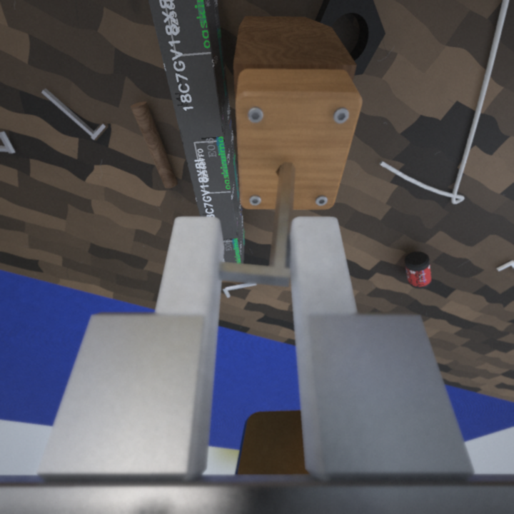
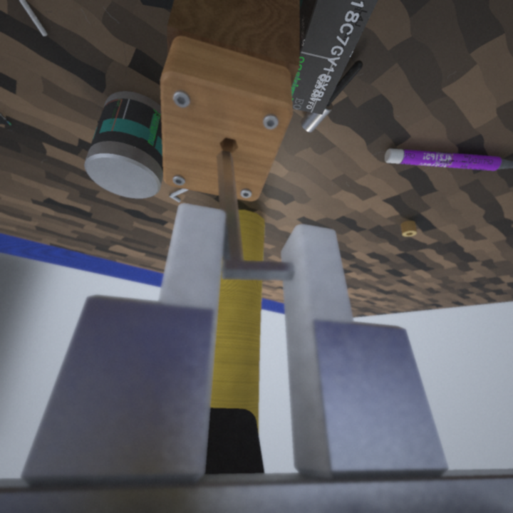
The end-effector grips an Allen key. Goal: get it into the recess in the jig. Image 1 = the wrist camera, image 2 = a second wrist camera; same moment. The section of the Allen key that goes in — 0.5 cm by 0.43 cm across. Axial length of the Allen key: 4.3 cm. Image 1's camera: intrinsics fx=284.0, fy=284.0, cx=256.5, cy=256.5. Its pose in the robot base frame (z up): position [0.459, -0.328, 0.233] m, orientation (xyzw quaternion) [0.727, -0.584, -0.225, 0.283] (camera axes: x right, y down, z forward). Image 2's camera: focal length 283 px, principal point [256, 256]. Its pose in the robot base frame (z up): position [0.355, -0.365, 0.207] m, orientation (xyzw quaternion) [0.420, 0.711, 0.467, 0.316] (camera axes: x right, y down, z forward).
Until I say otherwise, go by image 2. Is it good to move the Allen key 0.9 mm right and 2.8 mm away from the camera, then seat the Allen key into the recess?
Not yet. That move goes the wrong way. Swing the Allen key's rear end 7° left and 5° away from the camera, pivoting on its tip. Move the Allen key 0.9 mm right and 2.8 mm toward the camera. Then slide it straight in.
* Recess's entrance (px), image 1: [284, 172]
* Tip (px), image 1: [287, 167]
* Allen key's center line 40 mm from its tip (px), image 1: [278, 275]
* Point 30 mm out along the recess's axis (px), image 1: [291, 238]
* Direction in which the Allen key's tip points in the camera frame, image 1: [0.11, -0.82, 0.56]
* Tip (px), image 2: [224, 156]
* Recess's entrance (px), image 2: [229, 145]
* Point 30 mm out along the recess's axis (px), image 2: [220, 227]
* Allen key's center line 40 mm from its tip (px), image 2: [234, 268]
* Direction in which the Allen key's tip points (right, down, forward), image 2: [-0.11, -0.84, 0.54]
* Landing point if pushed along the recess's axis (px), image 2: [225, 152]
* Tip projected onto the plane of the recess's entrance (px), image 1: [287, 164]
